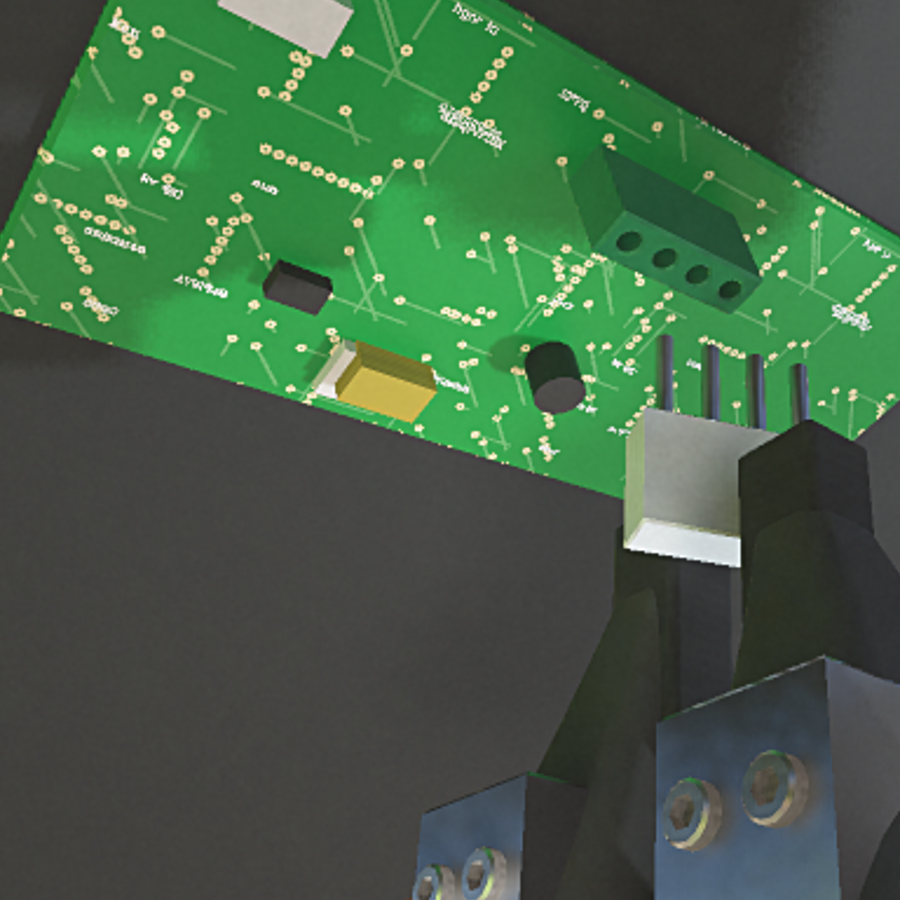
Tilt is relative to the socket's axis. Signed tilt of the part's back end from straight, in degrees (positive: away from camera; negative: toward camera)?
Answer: +1.6°
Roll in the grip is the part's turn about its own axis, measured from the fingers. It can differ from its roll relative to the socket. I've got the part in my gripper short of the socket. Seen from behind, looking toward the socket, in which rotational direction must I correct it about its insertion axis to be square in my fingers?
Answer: Clockwise
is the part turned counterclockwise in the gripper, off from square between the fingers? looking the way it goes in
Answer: yes
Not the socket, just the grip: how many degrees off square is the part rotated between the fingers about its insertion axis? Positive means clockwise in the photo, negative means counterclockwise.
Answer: -22.0°
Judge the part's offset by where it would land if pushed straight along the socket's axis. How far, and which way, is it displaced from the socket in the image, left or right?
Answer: 1.5 mm right
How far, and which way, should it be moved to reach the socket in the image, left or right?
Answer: 1.5 mm left
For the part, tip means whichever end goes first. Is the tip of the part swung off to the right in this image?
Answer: Yes.
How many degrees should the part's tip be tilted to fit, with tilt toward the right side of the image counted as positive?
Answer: -16.5°
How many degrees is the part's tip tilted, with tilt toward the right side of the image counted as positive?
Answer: 16.5°
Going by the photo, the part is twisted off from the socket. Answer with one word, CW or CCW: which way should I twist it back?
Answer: CW
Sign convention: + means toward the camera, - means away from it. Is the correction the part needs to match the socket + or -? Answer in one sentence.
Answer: The correction is +.
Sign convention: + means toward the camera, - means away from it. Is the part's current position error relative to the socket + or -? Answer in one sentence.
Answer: The error is -.
